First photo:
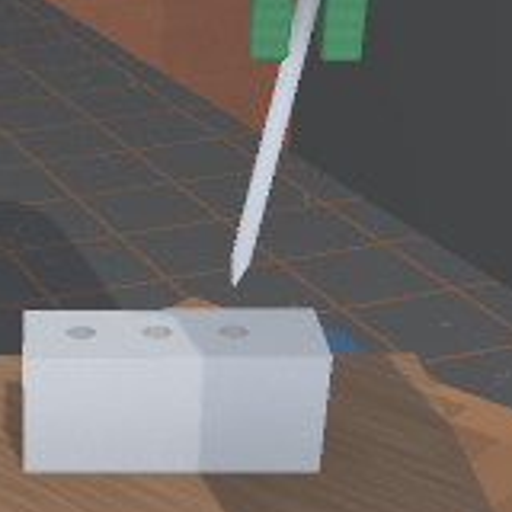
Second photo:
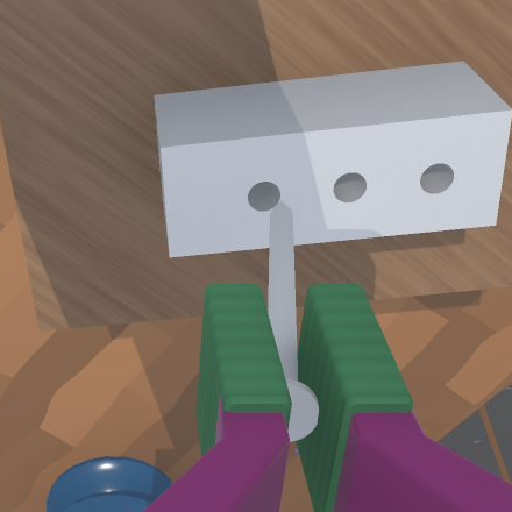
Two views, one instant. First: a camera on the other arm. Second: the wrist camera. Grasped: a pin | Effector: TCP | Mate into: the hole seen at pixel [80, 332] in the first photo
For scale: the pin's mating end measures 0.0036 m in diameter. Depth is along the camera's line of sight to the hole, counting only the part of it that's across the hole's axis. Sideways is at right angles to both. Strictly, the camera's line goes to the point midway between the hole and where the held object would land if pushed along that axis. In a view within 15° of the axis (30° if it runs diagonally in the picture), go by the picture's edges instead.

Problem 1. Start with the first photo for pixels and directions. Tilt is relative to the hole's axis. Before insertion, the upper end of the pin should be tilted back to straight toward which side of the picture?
Left
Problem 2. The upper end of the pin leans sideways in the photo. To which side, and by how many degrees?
Right, 9.1°
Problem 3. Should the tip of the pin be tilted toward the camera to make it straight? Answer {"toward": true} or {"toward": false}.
{"toward": true}
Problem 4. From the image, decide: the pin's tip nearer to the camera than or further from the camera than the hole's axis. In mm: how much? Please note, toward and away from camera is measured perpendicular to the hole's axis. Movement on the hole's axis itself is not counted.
Nearer, 2.0 mm
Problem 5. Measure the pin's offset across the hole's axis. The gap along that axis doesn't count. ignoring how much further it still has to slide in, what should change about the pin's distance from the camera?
make it farther
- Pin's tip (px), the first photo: (234, 285)
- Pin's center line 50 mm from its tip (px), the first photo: (301, 27)
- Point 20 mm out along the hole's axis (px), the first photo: (82, 238)
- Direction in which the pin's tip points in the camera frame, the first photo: [-0.12, 0.80, 0.59]
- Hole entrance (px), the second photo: (437, 178)
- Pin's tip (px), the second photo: (281, 202)
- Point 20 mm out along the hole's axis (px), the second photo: (474, 232)
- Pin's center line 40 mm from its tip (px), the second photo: (282, 324)
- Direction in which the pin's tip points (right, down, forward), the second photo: [0.16, -0.52, 0.84]
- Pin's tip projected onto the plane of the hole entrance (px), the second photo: (270, 171)
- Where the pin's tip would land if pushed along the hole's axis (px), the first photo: (229, 341)
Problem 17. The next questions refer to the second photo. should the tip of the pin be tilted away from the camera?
no
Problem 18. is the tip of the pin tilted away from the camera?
yes
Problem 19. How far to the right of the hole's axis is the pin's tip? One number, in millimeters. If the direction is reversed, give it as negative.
-23.8
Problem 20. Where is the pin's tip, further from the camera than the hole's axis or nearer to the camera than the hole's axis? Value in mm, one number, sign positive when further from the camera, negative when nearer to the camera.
-17.0
